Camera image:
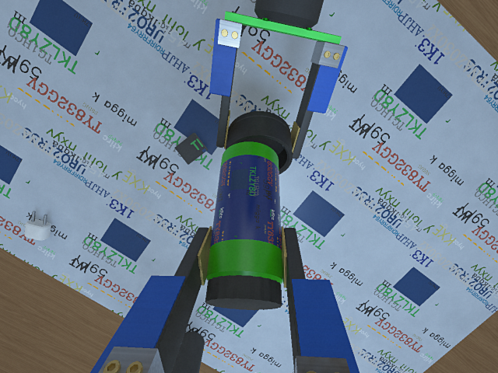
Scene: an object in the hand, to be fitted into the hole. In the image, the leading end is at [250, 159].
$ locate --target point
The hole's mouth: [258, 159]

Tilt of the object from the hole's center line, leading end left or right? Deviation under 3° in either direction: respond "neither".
neither
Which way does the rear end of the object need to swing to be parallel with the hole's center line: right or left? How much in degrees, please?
0°
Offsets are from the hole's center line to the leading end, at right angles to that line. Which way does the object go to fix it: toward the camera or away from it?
Away from the camera, 22 mm.
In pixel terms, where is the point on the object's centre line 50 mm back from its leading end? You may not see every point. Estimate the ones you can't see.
[247, 210]
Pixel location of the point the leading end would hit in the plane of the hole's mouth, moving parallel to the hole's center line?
[250, 144]
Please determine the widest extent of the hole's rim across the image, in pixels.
57 px
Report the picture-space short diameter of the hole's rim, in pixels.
37 px
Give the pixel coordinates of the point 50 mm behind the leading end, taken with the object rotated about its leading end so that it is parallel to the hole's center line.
[247, 210]
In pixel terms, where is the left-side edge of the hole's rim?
[229, 158]
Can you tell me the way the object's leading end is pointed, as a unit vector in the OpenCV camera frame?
[0.04, -0.83, 0.55]
